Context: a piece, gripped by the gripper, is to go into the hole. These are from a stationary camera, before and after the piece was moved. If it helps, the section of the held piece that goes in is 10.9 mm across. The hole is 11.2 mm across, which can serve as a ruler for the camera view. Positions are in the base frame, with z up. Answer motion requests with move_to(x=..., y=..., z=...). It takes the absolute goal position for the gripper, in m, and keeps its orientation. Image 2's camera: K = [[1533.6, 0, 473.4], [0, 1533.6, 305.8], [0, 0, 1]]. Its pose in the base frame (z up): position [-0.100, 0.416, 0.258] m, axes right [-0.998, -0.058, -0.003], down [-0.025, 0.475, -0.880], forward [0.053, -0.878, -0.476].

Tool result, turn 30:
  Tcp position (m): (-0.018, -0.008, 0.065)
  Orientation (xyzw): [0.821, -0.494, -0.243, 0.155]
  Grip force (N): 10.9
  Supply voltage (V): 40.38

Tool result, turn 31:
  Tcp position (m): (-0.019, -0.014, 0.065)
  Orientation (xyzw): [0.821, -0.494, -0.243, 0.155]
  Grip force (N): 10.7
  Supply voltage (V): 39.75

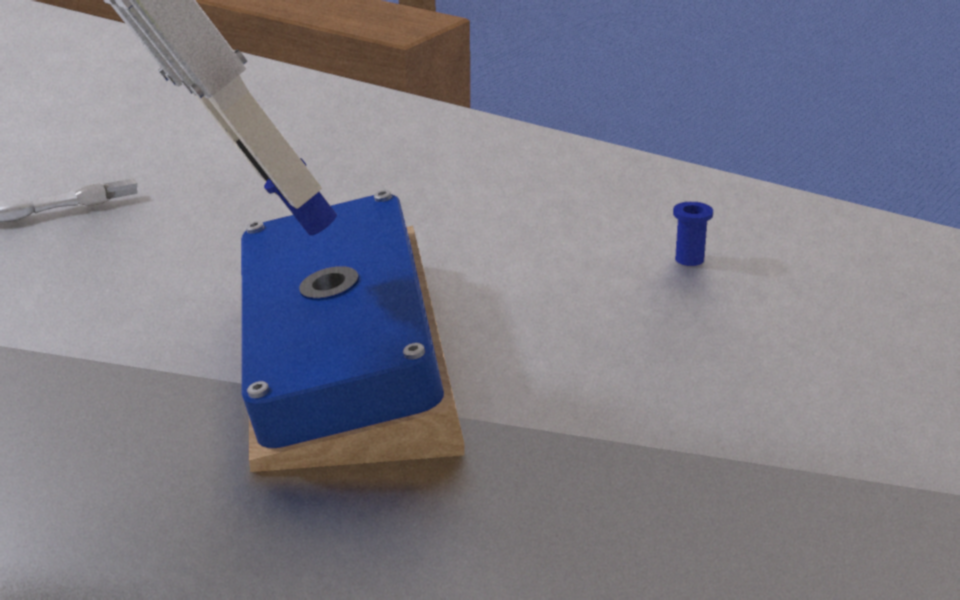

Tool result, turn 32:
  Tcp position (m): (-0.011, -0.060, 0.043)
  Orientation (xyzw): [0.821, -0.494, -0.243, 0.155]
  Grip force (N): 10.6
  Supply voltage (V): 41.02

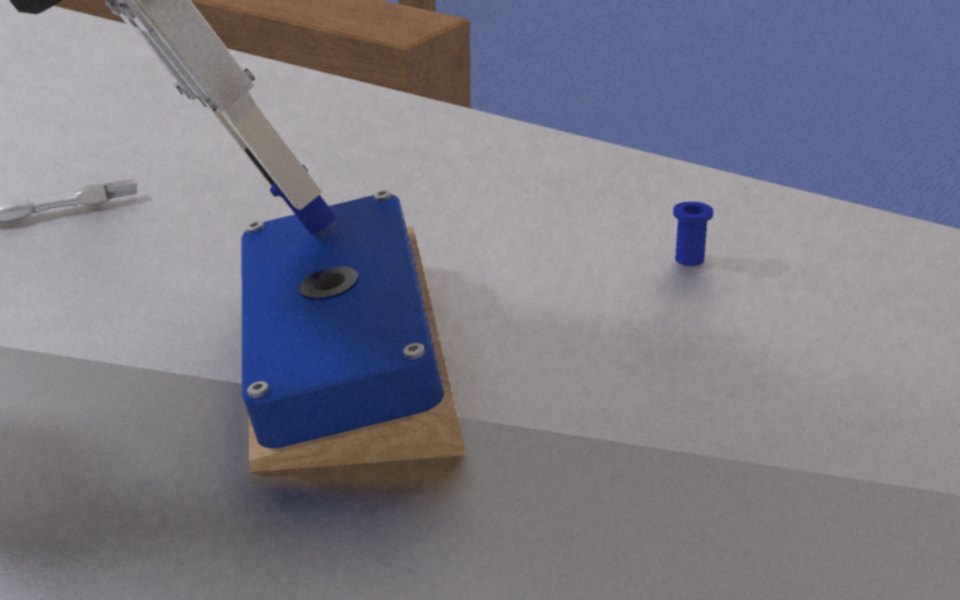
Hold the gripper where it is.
move_to(x=-0.011, y=-0.060, z=0.043)

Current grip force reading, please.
10.6 N
